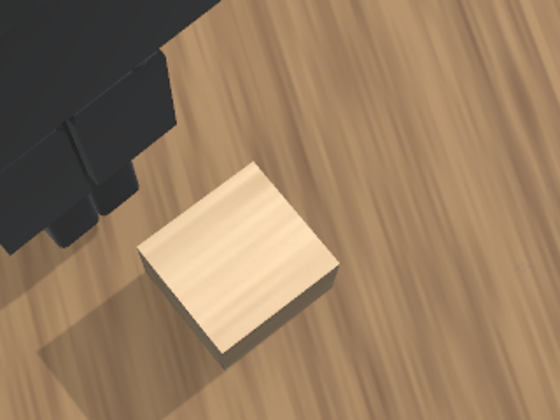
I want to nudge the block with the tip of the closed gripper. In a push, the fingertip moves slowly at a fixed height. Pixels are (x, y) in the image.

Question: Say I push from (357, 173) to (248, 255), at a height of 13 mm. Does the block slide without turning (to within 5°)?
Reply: Yes.
